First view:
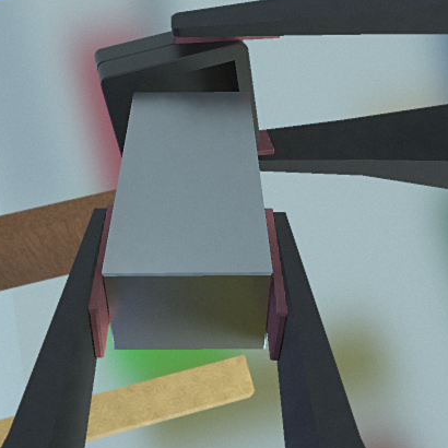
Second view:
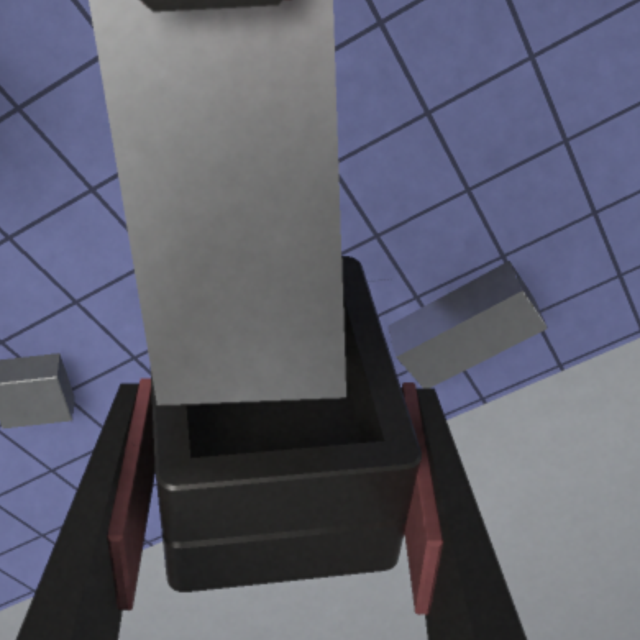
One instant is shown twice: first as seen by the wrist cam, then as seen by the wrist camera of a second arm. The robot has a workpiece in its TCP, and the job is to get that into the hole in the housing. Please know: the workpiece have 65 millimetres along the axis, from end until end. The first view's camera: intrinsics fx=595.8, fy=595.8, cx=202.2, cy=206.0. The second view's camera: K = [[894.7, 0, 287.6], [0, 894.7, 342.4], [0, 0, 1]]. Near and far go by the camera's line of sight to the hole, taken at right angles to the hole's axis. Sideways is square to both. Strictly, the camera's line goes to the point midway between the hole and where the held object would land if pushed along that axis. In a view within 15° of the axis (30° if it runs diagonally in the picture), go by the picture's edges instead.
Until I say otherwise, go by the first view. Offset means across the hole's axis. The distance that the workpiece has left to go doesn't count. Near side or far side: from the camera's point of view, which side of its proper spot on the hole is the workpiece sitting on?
Far side
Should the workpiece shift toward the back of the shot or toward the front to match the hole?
Toward the front
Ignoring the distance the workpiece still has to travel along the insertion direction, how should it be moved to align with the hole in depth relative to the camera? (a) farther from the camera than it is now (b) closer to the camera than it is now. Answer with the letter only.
b
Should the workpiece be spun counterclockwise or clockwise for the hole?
Counterclockwise
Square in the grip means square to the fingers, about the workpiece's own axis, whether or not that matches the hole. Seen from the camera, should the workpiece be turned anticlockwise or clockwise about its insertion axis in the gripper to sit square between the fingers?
Clockwise
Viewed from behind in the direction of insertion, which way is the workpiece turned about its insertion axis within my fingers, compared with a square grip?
Anticlockwise
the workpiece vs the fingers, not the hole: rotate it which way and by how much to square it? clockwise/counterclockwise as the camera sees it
clockwise, 2°
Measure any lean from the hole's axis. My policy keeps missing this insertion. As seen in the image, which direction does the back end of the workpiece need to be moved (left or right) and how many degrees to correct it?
Right, 14 degrees
